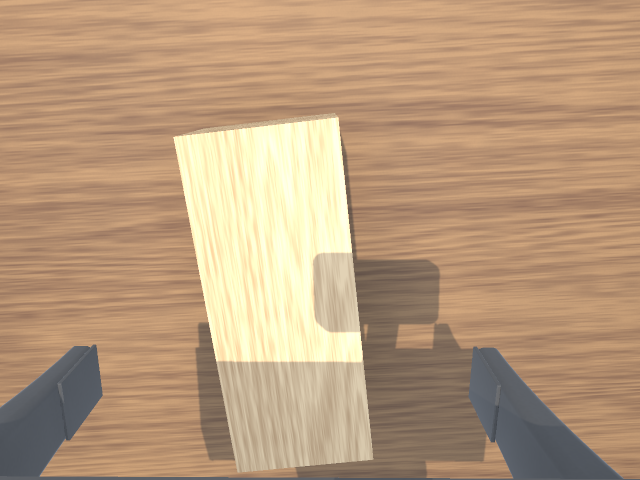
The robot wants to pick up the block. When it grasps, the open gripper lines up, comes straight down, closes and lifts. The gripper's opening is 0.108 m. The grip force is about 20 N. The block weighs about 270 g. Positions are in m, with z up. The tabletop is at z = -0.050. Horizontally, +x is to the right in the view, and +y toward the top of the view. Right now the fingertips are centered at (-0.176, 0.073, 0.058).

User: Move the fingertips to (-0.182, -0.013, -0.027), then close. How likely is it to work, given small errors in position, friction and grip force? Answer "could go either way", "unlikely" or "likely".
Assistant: could go either way

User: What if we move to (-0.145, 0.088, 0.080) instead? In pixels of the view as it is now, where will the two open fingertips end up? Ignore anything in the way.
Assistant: (185, 362) and (632, 364)

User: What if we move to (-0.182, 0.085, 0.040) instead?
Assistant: (103, 308) and (440, 309)

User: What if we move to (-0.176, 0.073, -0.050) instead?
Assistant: (190, 257) and (408, 258)

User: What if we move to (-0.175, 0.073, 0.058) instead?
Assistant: (103, 370) and (474, 371)
